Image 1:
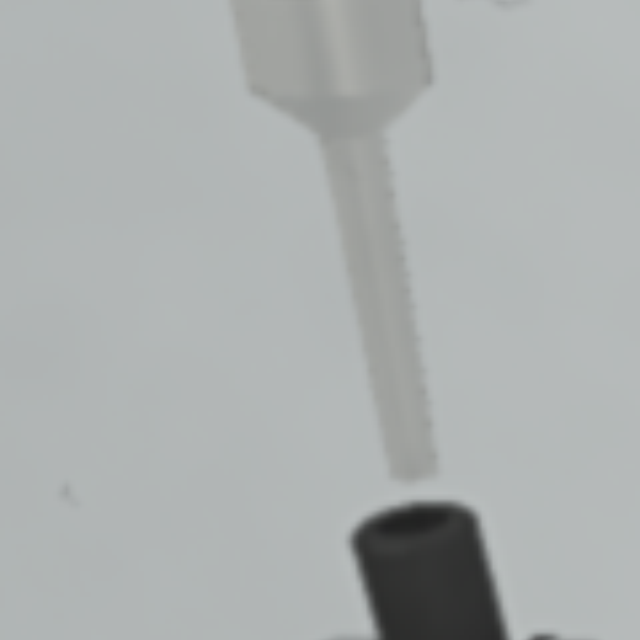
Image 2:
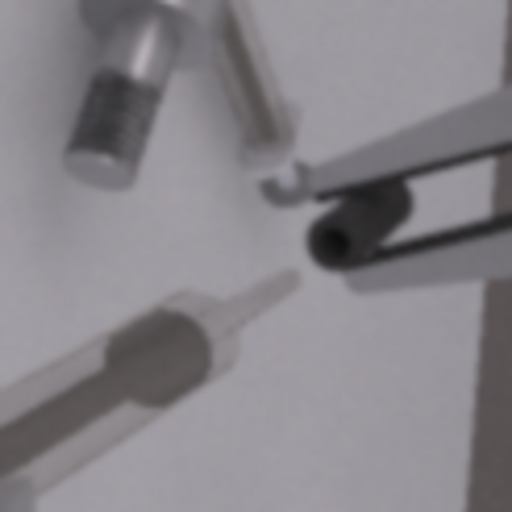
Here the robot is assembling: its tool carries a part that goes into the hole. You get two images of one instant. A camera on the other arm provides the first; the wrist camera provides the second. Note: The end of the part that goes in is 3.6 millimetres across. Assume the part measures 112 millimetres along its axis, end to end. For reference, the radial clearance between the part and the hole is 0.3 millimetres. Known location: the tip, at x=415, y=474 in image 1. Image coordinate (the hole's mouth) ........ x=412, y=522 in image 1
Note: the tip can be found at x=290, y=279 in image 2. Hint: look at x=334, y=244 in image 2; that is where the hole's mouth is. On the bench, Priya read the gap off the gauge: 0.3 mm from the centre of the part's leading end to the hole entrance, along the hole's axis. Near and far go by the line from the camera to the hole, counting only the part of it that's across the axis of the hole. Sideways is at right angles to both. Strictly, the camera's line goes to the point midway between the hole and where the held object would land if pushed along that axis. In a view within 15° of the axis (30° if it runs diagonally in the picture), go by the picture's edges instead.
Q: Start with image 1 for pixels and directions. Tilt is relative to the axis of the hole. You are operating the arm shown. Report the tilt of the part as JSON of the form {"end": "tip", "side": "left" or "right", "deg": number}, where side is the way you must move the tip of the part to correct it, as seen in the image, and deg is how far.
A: {"end": "tip", "side": "right", "deg": 4.1}

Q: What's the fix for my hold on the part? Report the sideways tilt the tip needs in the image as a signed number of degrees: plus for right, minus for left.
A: 4.1°

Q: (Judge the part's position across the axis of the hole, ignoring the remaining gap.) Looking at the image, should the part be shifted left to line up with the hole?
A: Yes

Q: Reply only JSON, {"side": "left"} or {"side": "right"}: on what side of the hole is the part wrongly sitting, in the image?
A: {"side": "right"}

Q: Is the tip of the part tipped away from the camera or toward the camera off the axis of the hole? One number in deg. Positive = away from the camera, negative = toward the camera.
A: -4.4

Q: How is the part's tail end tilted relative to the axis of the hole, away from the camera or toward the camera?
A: away

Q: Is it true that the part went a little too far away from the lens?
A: Yes
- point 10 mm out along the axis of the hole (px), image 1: x=371, y=372
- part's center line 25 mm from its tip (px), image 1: x=342, y=82
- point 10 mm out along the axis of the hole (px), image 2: x=310, y=264
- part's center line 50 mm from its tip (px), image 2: x=80, y=405
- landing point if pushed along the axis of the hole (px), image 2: x=290, y=278
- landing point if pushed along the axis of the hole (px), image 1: x=416, y=478
